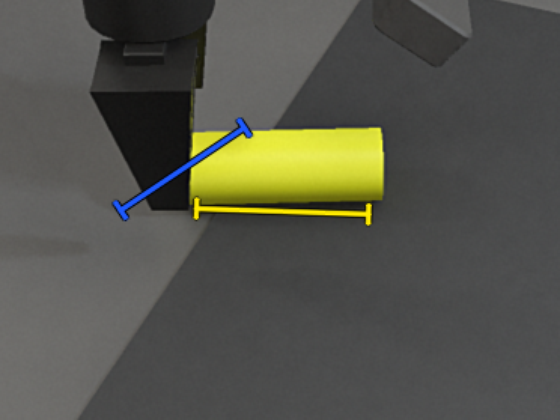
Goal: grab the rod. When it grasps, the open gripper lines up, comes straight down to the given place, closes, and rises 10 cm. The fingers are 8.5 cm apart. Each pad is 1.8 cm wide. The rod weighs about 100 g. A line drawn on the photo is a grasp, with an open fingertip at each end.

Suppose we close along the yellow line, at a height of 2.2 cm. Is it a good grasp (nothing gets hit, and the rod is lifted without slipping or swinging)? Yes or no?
No
